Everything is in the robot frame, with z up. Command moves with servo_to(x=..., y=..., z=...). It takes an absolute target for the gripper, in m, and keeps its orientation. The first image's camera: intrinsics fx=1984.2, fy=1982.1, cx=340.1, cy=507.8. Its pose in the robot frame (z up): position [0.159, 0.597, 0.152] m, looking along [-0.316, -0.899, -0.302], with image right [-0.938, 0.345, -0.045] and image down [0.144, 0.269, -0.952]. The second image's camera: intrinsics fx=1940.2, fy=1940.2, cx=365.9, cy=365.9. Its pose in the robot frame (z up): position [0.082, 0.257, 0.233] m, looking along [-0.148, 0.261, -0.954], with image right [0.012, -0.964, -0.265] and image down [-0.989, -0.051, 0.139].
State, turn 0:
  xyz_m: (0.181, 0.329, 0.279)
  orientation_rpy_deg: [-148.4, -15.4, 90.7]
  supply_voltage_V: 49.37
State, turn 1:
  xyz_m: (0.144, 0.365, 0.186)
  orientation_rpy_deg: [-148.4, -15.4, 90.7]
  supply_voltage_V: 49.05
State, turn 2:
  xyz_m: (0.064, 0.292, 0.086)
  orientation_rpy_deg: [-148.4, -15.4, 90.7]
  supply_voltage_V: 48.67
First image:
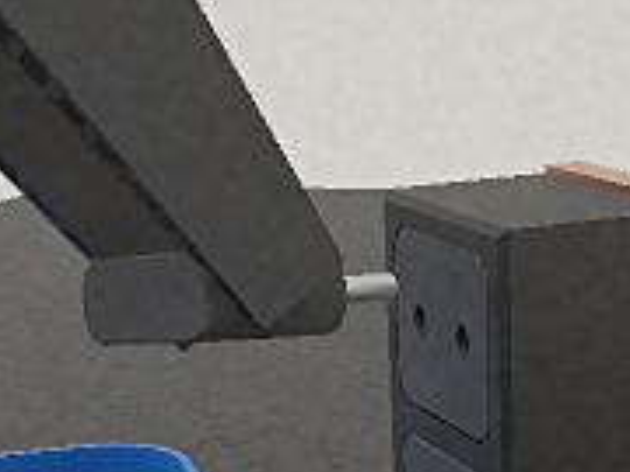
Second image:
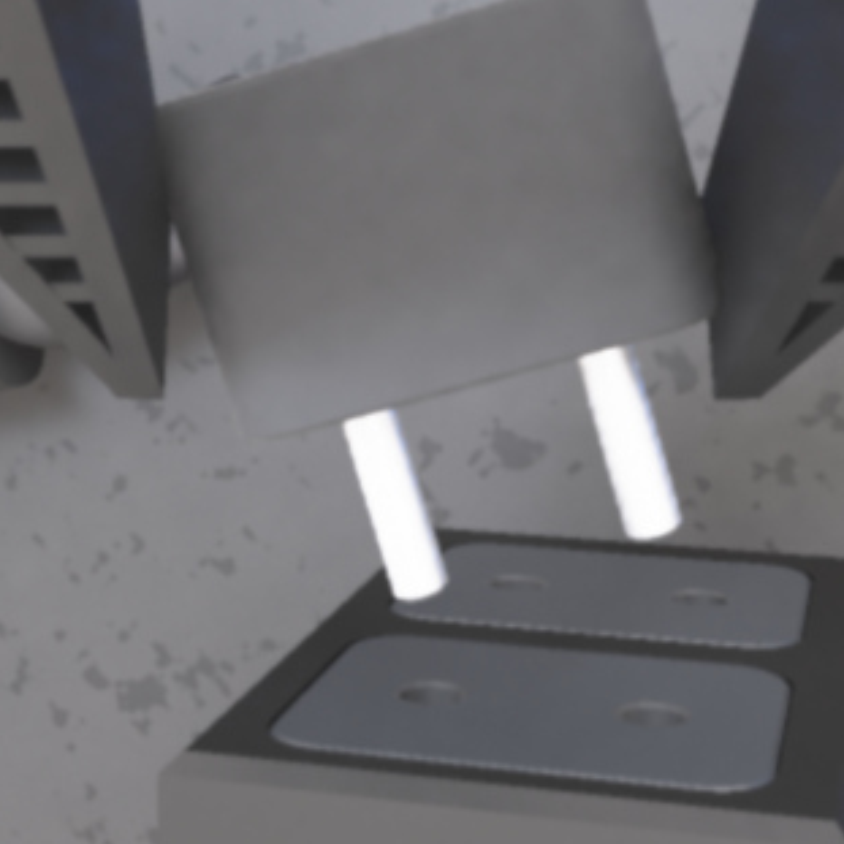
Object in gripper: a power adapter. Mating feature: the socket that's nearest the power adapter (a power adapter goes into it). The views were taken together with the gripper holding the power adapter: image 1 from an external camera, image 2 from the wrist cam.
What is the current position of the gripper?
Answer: (0.064, 0.292, 0.086)
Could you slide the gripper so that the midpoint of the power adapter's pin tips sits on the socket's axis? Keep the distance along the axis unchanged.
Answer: servo_to(x=0.064, y=0.293, z=0.077)
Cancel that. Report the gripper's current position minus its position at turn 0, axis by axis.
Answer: (-0.117, -0.037, -0.193)
